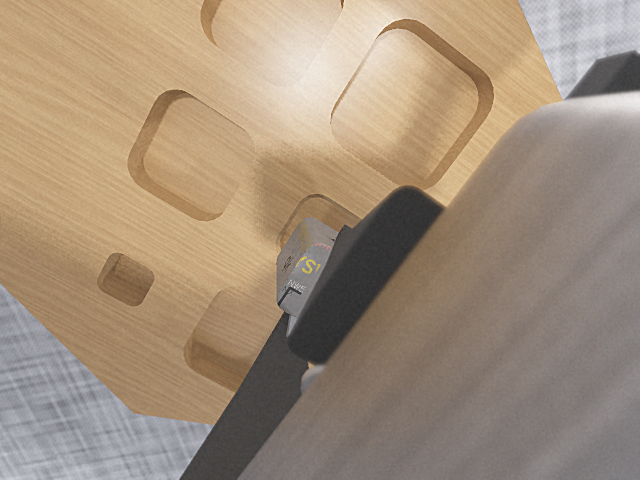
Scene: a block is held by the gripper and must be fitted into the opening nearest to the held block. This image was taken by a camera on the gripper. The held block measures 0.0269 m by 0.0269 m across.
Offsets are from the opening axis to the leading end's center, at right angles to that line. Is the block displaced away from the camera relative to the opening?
Yes
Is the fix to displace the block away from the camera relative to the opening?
No
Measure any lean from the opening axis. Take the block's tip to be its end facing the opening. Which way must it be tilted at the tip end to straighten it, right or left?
right
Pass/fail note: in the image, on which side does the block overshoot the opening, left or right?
Left
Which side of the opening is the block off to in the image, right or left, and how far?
Left, 3.0 mm
